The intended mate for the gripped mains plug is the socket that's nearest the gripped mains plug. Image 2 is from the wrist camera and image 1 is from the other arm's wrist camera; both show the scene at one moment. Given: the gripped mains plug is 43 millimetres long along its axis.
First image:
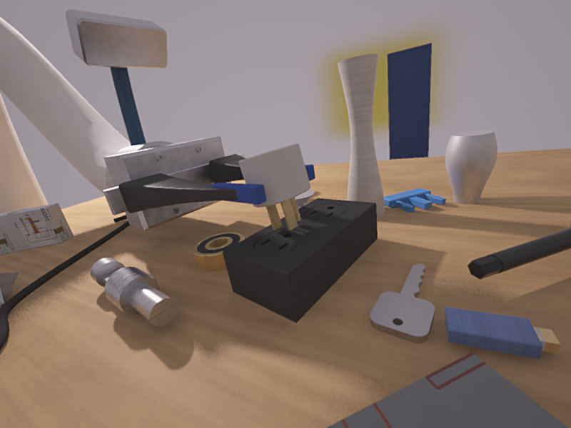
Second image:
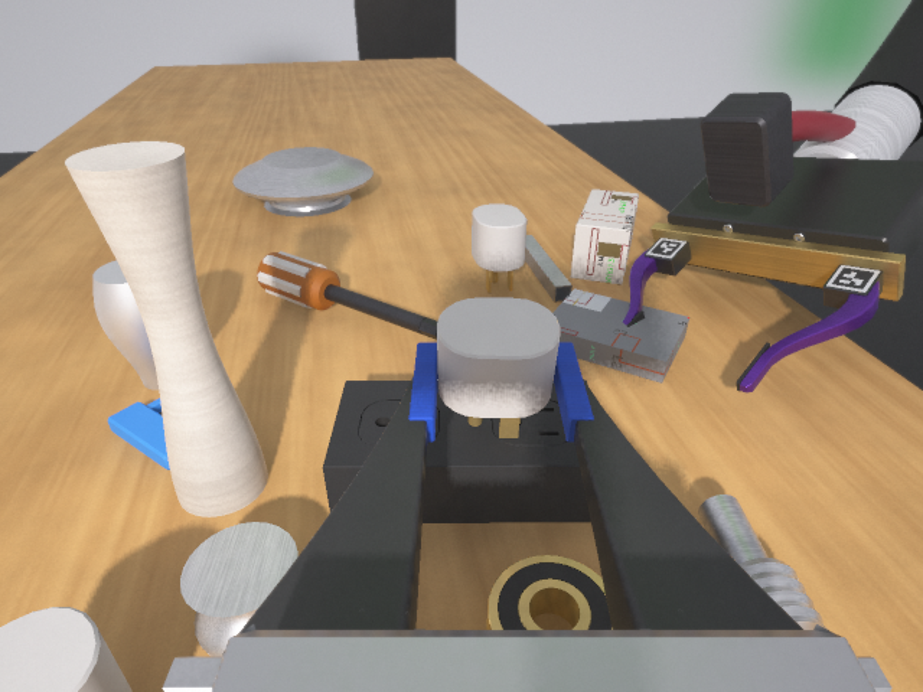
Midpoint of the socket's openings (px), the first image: (280, 240)
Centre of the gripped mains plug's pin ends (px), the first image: (291, 225)
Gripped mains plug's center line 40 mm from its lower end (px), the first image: (270, 158)
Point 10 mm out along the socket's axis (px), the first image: (277, 223)
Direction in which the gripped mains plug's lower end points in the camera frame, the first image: [0.29, 0.93, 0.23]
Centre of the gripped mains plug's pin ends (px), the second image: (492, 422)
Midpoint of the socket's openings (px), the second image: (531, 421)
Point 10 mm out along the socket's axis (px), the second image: (533, 398)
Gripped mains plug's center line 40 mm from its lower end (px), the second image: (498, 334)
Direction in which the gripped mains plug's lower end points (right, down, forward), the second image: [-0.01, 0.74, 0.68]
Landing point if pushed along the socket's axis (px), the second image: (492, 428)
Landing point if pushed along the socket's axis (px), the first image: (292, 229)
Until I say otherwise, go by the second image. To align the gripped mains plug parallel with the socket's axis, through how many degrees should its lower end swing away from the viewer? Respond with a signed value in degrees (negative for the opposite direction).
-9.7
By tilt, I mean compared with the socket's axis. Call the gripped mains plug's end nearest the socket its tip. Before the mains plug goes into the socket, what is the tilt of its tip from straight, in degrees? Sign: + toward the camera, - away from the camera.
-9.7°
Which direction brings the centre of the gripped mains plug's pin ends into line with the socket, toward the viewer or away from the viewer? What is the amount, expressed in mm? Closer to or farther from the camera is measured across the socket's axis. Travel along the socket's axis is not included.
Away, 4.9 mm
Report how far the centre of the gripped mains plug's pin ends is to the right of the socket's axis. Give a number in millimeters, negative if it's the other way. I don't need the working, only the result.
-13.4
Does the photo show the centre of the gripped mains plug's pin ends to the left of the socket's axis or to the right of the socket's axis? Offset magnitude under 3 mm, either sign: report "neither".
Left
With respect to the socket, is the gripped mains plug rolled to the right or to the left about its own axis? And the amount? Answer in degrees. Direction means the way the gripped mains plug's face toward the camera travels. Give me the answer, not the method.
Left, 1.2 deg
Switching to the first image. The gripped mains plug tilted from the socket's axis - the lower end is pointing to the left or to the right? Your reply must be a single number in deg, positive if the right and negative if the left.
7.2
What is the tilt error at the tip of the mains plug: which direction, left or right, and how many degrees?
Right, 7.2°
